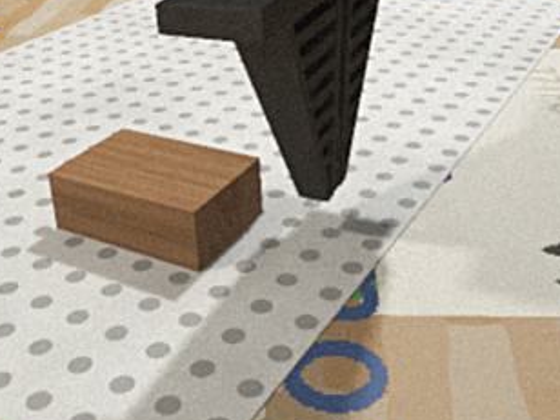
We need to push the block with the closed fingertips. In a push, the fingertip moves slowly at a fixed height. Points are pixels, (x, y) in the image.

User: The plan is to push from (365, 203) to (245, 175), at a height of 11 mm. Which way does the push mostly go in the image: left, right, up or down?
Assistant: left

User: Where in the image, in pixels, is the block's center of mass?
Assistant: (157, 193)

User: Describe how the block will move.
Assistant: It slides, and turns counterclockwise by about 5° (seen from above).
